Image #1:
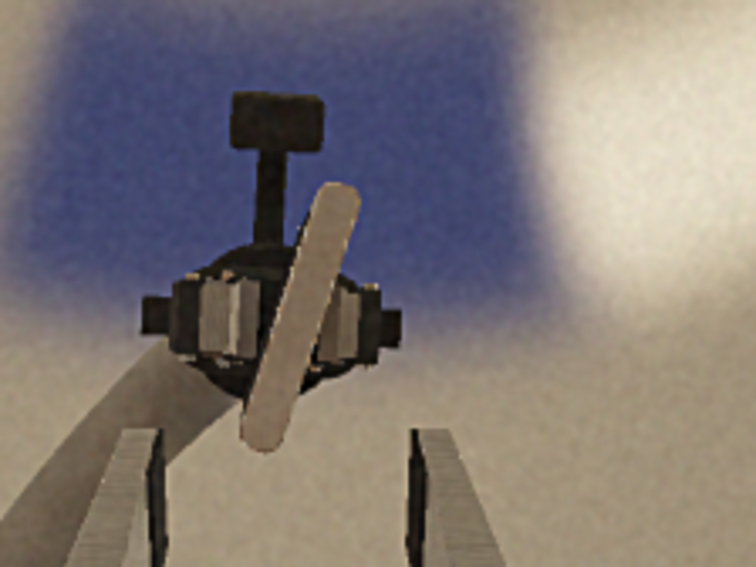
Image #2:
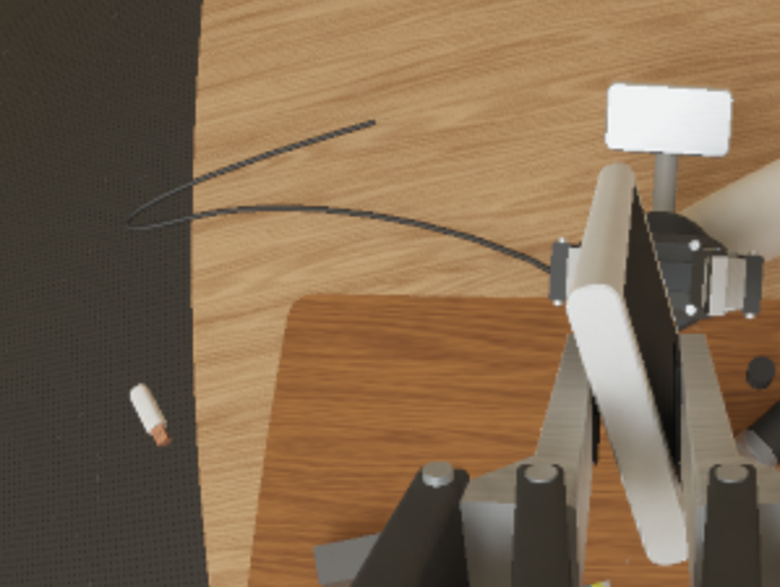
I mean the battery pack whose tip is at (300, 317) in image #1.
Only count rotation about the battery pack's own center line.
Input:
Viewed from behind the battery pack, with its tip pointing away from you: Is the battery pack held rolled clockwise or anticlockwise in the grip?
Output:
anticlockwise
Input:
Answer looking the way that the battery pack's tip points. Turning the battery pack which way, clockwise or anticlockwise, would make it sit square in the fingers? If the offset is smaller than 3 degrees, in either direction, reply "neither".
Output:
clockwise
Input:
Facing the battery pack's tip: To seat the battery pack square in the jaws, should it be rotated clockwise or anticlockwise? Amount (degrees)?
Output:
anticlockwise, 15 degrees
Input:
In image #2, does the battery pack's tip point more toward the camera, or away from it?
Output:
away
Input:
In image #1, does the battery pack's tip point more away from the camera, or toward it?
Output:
toward
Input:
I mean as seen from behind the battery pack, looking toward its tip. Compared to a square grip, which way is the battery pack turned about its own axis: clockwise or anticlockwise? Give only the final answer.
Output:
anticlockwise
